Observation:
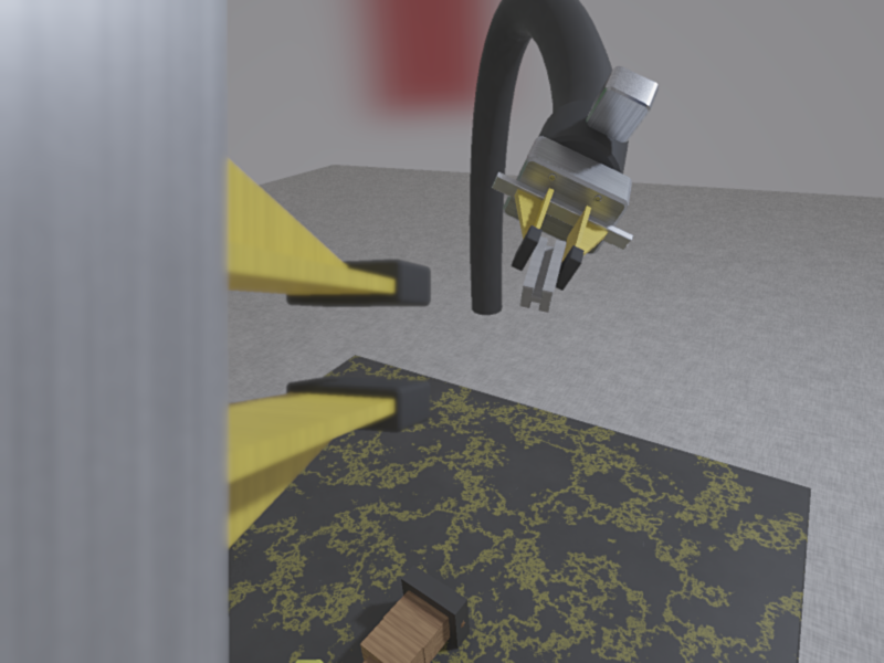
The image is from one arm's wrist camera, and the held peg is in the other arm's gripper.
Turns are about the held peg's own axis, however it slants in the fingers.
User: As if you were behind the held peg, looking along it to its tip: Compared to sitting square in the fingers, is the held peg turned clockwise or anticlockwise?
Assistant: Clockwise

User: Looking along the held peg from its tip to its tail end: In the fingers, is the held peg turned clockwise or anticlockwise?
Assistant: Anticlockwise

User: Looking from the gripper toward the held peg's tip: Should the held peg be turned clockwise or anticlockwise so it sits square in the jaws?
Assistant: Anticlockwise

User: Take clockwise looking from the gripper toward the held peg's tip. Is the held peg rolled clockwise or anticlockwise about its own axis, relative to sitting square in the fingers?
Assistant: Clockwise
